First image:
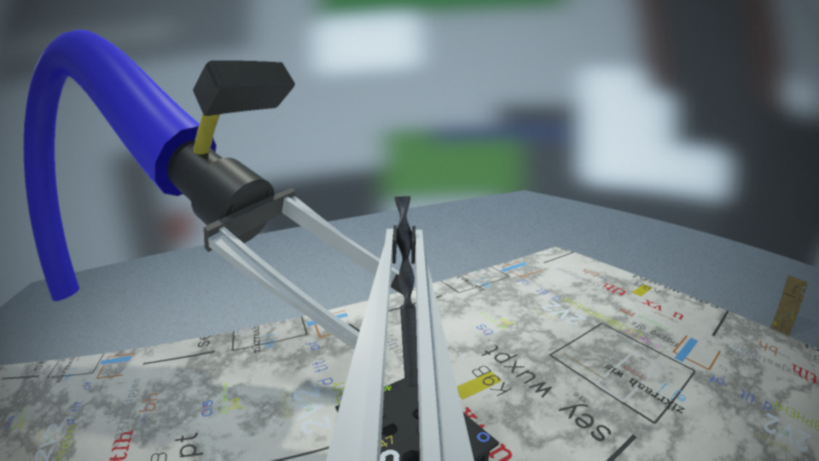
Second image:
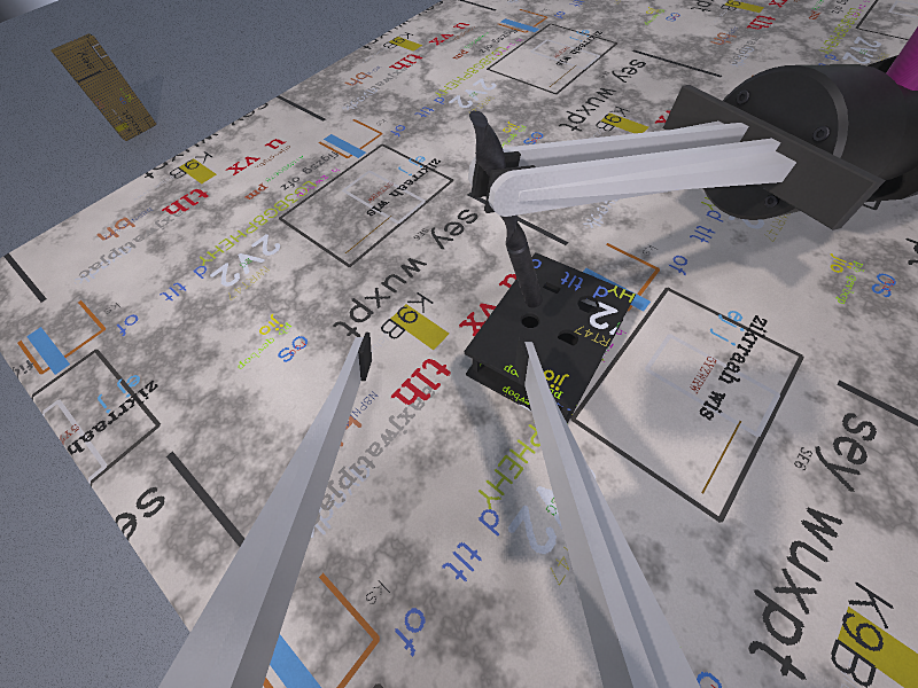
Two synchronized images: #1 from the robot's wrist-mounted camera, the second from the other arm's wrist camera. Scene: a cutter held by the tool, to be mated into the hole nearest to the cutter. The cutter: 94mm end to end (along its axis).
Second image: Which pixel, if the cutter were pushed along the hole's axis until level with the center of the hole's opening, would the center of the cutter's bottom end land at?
[529, 326]
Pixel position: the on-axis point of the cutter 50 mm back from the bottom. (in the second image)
[512, 229]
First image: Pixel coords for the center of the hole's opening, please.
[421, 413]
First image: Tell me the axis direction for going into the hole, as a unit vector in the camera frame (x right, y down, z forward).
[0.06, 0.96, 0.29]
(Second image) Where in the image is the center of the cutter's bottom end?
[534, 301]
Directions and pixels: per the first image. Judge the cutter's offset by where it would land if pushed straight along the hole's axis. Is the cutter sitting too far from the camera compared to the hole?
Yes
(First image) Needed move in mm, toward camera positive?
2 mm
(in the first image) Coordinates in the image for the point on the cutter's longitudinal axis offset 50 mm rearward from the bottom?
[406, 288]
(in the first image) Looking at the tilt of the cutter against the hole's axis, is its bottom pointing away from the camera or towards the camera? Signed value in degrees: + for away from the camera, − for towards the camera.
-15
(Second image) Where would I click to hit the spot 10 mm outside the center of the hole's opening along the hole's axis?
[532, 308]
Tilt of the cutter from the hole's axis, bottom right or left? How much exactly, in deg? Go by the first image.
Left, 1°
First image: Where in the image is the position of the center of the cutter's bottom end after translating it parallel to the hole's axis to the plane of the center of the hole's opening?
[414, 410]
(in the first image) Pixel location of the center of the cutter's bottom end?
[412, 383]
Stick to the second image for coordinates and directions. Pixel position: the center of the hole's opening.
[530, 320]
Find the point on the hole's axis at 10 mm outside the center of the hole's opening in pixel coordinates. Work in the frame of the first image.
[420, 401]
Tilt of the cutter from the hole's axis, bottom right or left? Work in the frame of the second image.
Right
